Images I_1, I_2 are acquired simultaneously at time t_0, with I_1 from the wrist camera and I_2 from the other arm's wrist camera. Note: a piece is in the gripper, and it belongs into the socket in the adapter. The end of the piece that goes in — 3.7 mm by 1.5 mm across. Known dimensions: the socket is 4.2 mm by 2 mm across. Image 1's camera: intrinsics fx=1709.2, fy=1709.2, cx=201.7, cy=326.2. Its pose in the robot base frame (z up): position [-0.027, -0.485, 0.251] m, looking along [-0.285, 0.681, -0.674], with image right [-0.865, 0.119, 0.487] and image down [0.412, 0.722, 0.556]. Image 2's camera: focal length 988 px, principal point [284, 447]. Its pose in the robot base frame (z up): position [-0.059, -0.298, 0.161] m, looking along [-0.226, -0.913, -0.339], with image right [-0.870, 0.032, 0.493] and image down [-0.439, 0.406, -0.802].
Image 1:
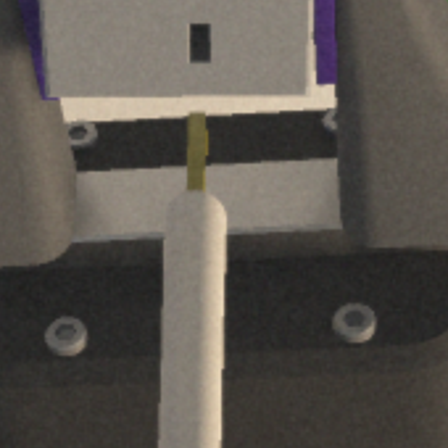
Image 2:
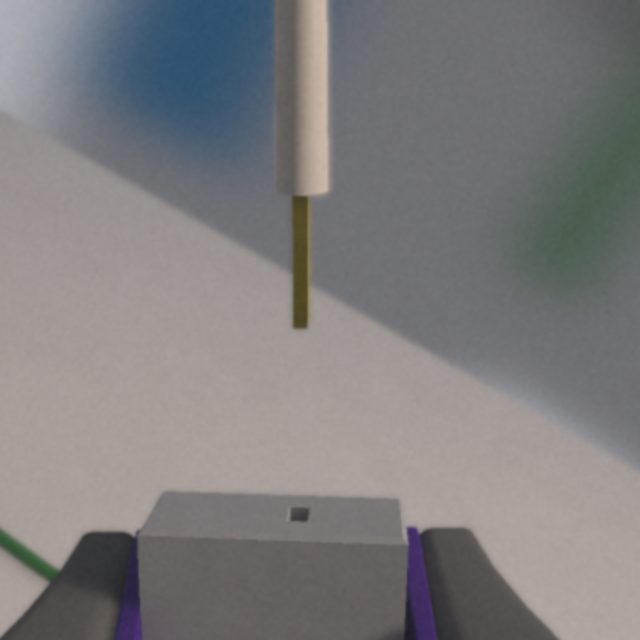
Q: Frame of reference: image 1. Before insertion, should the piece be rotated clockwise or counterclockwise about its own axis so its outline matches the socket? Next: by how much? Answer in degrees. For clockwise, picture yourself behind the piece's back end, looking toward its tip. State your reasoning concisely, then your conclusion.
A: Across its tip, its midline runs from [189, 128] to [206, 128]
Matched to the socket, that would run from [189, 128] to [206, 128]
So it's rolled about 0°
Final answer: 0°
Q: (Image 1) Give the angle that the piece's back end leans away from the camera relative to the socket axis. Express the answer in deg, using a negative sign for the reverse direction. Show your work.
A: If it were straight, the piece would be seen about 30° from end-on
It's seen about 35° from end-on
Its back end leans 35 - 30 = 5° away from the camera, so its tip points towards the camera
Final answer: 5
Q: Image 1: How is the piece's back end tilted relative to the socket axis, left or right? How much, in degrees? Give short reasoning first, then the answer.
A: Tip at [197, 128]
30 mm back along its center line: [191, 358]
If it were straight, that would be at [194, 329]
The difference has a component of 1.8 px left
At about 13.27 px/mm, that's 1.8 / 13.27 = 0.1 mm
Its back end leans asin(0.1 / 30) = 0° that way
Final answer: 0°
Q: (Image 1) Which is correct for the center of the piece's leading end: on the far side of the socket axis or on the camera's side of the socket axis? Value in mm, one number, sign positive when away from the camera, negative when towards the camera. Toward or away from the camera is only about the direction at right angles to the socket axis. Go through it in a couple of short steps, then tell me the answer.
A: Image 1: tip at [197, 128], socket at [199, 43]
Image 2: tip at [301, 324], socket at [298, 513]
Let g be the gap along the axis, d the offset away from image 1's camera, and s the offset to the right in image 1
s ≈ -0.1 mm
In image 1 it looks 7.5 mm out along the axis: 0.45 g + 0.89 d = 7.5
In image 2 it looks 18.9 mm out along the axis: 0.93 g - 0.35 d - 0.03 s = 18.9
Solving: g = 19.7 mm, d = -1.6 mm
Final answer: -1.6
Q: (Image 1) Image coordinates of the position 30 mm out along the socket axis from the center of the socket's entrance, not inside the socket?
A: [197, 206]
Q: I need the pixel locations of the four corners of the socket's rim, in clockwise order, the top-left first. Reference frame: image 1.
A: [189, 24], [210, 24], [210, 62], [189, 62]
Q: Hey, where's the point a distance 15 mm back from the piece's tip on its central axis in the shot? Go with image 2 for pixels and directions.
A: [301, 169]
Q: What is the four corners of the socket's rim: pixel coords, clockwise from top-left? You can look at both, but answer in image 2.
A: [290, 506], [309, 507], [307, 521], [287, 520]
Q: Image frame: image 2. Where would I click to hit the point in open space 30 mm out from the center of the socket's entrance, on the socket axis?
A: [301, 219]
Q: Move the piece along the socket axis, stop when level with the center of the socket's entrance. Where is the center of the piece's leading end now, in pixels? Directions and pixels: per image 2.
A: [299, 508]
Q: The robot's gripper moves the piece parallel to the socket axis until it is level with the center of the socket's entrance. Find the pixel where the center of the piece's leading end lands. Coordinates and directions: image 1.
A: [199, 28]
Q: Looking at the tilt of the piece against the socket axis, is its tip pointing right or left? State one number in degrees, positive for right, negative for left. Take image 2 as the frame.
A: 1
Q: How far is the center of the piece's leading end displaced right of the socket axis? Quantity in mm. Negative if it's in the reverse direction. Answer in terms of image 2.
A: 0.1
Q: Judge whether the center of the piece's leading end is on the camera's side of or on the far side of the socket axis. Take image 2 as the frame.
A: far side
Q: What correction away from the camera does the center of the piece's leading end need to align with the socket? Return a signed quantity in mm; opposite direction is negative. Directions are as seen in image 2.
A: -1.6
